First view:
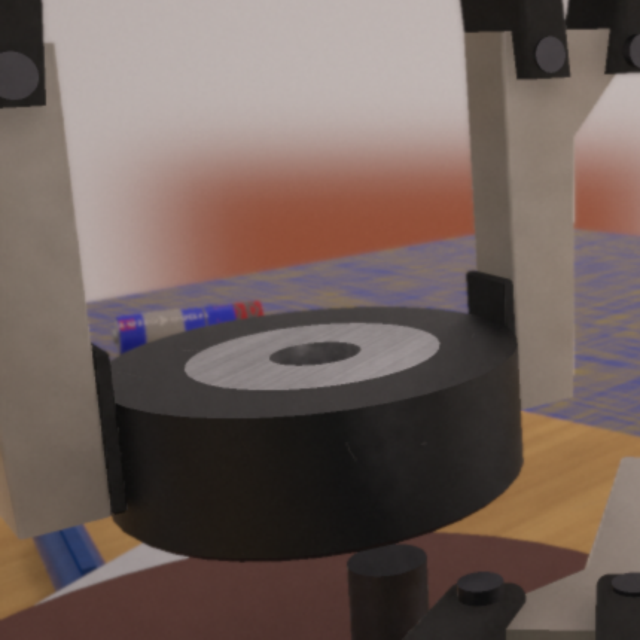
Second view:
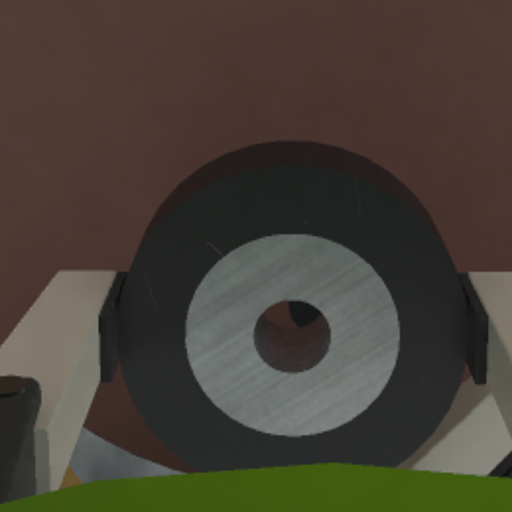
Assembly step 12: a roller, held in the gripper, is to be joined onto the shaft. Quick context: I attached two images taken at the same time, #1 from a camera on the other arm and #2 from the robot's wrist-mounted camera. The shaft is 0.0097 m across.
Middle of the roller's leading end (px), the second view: (291, 294)
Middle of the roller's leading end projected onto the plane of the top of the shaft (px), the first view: (331, 555)
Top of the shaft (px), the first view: (387, 559)
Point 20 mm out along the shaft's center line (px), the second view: (326, 356)
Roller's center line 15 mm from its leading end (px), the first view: (316, 361)

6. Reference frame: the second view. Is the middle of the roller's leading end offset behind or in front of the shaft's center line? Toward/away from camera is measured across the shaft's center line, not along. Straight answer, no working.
In front
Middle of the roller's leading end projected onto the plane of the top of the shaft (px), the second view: (289, 272)
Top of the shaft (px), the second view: (318, 306)
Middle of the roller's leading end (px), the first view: (326, 478)
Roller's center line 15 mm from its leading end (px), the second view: (292, 333)

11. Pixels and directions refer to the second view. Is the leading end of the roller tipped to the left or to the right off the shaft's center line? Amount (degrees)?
Right, 1°

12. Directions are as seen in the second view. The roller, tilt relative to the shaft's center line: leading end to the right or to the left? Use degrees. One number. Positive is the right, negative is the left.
1
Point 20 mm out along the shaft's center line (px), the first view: (378, 403)
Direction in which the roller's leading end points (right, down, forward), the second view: [0.02, -0.18, 0.98]
